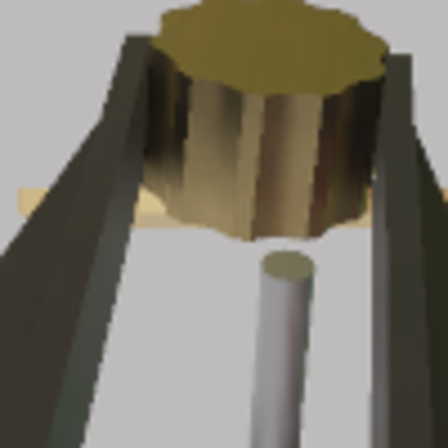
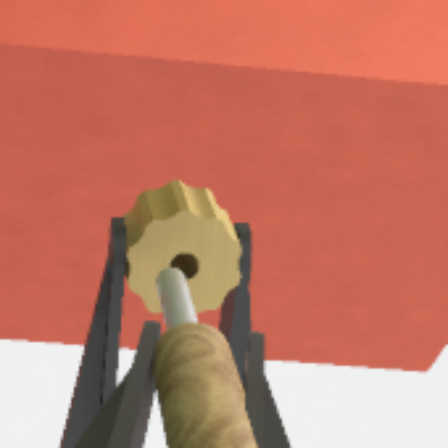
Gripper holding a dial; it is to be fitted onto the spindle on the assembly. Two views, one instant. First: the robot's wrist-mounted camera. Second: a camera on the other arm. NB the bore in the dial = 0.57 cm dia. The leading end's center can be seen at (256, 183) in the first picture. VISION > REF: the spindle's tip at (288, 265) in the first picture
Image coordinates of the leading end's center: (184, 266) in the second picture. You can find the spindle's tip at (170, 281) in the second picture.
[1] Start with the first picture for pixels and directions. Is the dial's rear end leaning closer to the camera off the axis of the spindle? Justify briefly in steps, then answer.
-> If it were straight, the dial would be seen about 57° from end-on
It's seen about 61° from end-on
Its rear end leans 61 - 57 = 4° farther from the camera, so its leading end points closer to the camera
Final answer: No
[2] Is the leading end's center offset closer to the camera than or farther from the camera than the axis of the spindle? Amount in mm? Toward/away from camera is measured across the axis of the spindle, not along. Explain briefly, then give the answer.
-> The first picture: leading end at (256, 183), spindle at (288, 265)
The second picture: leading end at (184, 266), spindle at (170, 281)
Let g be the gap along the axis, d the offset away from the first picture's camera, and s the offset to the right in the first picture
s ≈ -3.6 mm
In the first picture it looks 7.6 mm out along the axis: 0.82 g + 0.58 d + 0.01 s = 7.6
In the second picture it looks 2.0 mm out along the axis: 0.38 g + 0.88 d + 0.3 s = 2.0
Solving: g = 9.8 mm, d = -0.8 mm
Final answer: Closer, 0.8 mm
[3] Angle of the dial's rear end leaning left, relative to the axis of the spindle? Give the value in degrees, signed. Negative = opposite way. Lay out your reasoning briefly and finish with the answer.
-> Leading end at (256, 183)
10 mm back along its center line: (266, 89)
If it were straight, that would be at (262, 92)
The difference has a component of 3.5 px right
At about 10.79 px/mm, that's 3.5 / 10.79 = 0.3 mm
Its rear end leans asin(0.3 / 10) = 2° that way, so its leading end points left
Final answer: -2
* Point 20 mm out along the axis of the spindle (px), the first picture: (301, 89)
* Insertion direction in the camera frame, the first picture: [-0.05, 0.83, 0.56]
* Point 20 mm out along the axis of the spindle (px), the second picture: (160, 243)
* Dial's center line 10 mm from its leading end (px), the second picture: (177, 244)
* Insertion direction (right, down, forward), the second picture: [0.10, 0.46, -0.88]
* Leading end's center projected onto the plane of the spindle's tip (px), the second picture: (190, 286)
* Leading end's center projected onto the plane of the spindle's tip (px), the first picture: (250, 266)
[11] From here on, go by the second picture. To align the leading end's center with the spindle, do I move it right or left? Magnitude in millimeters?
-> Left, 3.2 mm
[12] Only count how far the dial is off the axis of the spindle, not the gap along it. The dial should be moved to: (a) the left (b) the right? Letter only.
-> a
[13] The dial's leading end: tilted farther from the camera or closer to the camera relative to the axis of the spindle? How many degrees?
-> Farther, 5°
